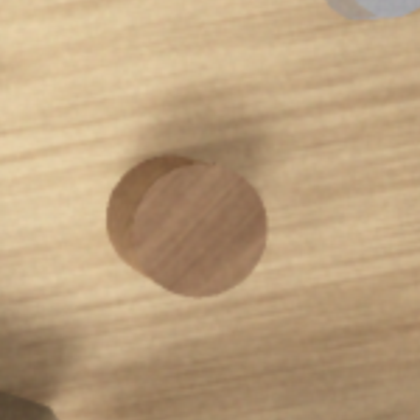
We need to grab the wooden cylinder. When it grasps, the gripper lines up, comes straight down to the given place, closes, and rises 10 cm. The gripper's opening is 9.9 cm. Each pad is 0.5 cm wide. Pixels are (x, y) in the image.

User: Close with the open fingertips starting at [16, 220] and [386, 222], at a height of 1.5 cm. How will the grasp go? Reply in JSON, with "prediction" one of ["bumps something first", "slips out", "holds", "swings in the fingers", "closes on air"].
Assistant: {"prediction": "holds"}
